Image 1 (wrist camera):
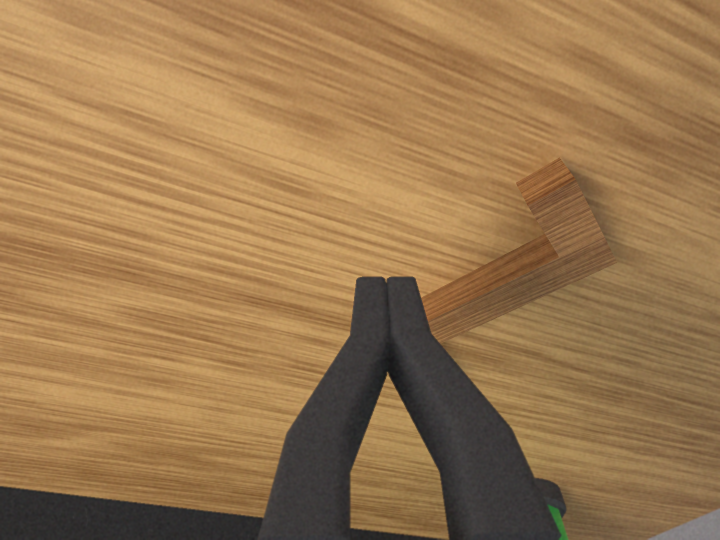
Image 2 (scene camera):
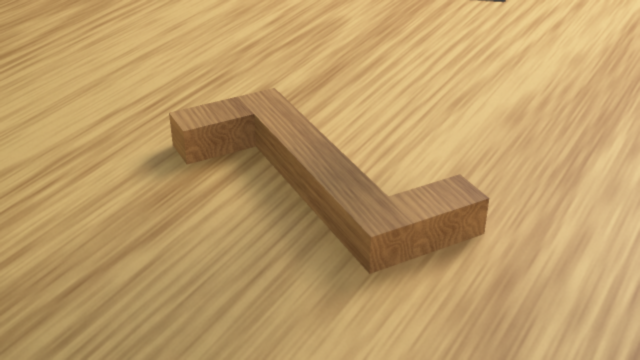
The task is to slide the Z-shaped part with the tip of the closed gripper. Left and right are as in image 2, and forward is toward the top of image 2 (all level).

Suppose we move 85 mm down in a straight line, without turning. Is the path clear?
No.
